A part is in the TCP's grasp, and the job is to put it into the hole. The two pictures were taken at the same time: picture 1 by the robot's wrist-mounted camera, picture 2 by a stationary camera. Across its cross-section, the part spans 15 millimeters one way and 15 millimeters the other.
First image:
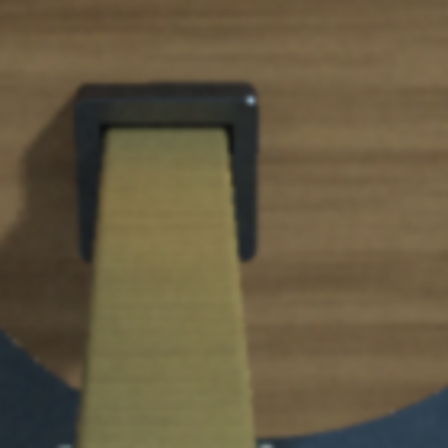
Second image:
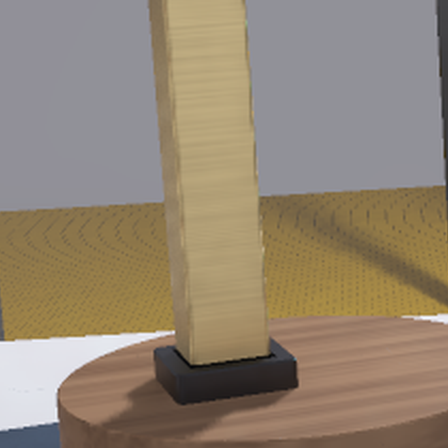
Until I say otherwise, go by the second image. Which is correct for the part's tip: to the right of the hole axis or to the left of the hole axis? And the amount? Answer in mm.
0 mm
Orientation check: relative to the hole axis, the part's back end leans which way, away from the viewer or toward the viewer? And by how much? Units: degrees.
0°
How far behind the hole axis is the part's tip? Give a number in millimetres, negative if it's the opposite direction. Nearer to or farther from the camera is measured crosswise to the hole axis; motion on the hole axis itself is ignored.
0
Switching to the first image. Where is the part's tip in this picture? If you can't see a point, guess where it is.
(166, 184)
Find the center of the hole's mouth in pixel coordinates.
(166, 183)
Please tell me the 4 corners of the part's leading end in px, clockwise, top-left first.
(104, 130), (226, 128), (225, 237), (107, 238)
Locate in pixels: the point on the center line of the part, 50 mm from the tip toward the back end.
(166, 410)
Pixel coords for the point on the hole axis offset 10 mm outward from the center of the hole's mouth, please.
(167, 219)
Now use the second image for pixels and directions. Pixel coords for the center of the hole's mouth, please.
(223, 352)
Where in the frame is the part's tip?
(222, 350)
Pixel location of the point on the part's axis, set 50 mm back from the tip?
(202, 85)
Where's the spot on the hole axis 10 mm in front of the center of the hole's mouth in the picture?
(219, 301)
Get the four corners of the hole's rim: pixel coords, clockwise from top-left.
(171, 349), (255, 337), (277, 356), (190, 369)
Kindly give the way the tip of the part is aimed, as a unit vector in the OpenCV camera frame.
[0.05, 0.98, 0.18]
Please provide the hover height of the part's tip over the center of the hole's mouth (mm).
0 mm
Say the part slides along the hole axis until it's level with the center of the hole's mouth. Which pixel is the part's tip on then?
(222, 352)
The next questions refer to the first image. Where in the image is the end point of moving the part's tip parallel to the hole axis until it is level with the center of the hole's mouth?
(166, 183)
